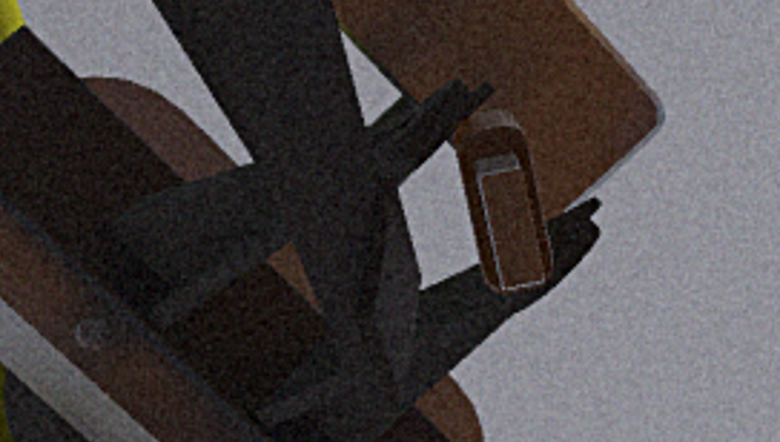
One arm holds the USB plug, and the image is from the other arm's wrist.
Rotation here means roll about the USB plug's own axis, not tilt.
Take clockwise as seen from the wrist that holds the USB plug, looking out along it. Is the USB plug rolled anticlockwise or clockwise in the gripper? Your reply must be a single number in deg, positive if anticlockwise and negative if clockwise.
31
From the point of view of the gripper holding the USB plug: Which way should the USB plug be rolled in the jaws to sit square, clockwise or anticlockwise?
Clockwise
